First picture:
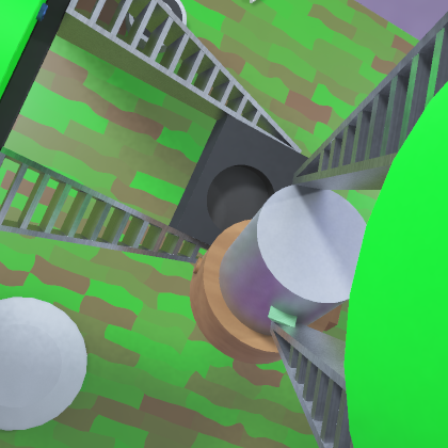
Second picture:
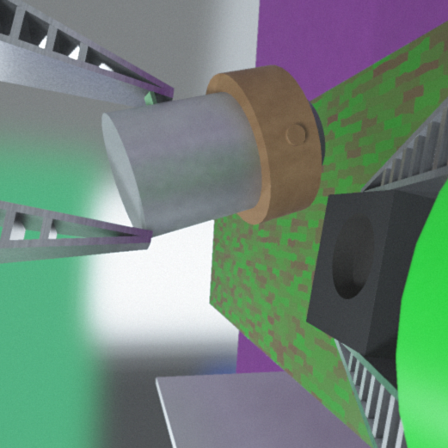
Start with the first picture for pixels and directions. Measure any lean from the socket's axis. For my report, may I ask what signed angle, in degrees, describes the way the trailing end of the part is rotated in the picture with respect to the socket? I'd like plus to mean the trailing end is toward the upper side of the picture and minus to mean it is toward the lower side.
+27°
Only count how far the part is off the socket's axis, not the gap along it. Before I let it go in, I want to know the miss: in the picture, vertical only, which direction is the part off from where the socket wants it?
Down
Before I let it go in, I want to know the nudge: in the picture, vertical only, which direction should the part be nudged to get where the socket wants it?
Up
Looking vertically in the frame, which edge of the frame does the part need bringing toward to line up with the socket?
The top edge
